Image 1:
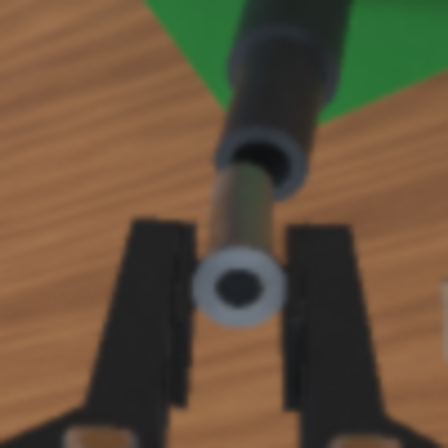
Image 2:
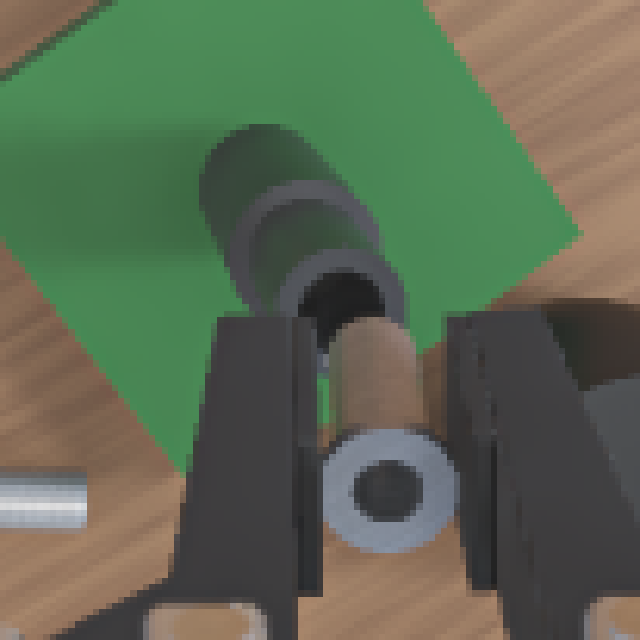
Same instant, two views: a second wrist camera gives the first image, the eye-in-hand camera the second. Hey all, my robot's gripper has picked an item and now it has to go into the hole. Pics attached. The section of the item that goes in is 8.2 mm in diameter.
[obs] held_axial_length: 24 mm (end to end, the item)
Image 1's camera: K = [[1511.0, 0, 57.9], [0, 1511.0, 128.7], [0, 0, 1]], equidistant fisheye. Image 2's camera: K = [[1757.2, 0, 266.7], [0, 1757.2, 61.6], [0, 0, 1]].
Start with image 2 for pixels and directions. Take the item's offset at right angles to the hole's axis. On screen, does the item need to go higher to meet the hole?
Yes

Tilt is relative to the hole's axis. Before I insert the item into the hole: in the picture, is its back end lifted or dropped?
Dropped

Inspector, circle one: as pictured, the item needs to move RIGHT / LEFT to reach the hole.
Left

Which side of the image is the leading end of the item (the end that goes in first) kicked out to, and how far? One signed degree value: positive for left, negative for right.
-7.4°

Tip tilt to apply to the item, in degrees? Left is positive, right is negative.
+7.4°

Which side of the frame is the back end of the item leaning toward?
Left
